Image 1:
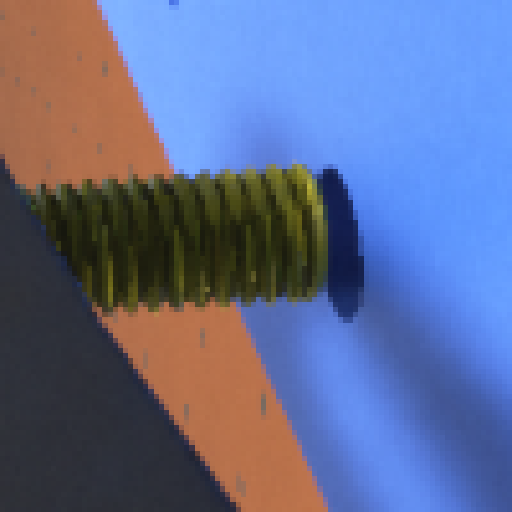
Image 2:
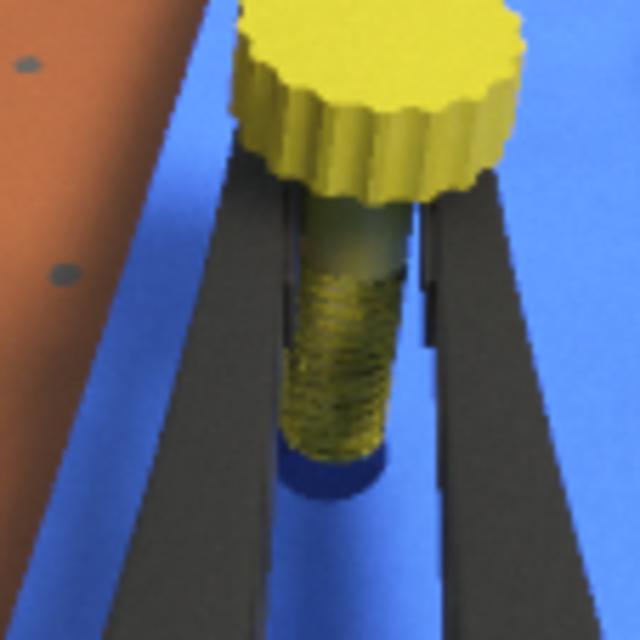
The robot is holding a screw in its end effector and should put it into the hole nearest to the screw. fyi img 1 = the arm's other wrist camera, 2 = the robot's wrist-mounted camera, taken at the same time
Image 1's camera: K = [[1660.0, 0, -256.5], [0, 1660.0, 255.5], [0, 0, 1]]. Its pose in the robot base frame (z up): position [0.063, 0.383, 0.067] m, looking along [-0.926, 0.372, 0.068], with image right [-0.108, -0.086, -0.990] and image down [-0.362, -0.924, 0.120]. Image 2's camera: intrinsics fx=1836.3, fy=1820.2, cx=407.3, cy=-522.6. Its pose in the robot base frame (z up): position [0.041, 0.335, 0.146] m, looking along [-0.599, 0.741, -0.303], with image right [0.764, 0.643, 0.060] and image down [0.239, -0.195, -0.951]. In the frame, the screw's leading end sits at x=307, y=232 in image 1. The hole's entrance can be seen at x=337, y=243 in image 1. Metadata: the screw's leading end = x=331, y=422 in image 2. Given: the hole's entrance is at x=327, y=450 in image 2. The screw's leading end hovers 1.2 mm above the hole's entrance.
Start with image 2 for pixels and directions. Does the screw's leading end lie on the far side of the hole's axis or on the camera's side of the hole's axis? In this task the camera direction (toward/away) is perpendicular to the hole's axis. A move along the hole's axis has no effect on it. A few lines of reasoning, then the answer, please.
Image 2: tip at x=331, y=422, hole at x=327, y=450
Image 1: tip at x=307, y=232, hole at x=337, y=243
Let g be the gap along the axis, d the offset away from image 2's camera, and s the offset to the right in image 2
s ≈ 0.2 mm
In image 2 it looks 1.8 mm out along the axis: 0.7 g + 0.72 d = 1.8
In image 1 it looks 1.4 mm out along the axis: 0.96 g + 0.23 d - 0.14 s = 1.4
Solving: g = 1.2 mm, d = 1.4 mm
Final answer: far side

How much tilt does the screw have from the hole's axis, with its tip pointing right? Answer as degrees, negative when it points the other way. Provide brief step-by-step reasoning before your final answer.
Tip at x=331, y=422
30 mm back along its center line: x=376, y=66
If it were straight, that would be at x=353, y=66
The difference has a component of 22.7 px right
At about 15.07 px/mm, that's 22.7 / 15.07 = 1.5 mm
Its rear end leans asin(1.5 / 30) = 3° that way, so its tip points left
Final answer: -3
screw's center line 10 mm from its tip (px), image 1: x=126, y=245
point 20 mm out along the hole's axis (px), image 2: x=341, y=218
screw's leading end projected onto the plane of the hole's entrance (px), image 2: x=330, y=435
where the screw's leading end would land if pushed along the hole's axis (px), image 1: x=329, y=229

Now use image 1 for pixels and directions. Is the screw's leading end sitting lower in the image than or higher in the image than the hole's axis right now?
higher

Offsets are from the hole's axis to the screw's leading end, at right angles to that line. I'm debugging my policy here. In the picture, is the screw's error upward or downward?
Upward

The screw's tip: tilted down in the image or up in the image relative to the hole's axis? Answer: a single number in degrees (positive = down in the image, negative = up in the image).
+3

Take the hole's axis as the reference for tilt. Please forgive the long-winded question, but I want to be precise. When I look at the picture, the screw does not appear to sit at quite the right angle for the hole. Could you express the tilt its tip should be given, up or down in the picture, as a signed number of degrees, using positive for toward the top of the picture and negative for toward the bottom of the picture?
+3°
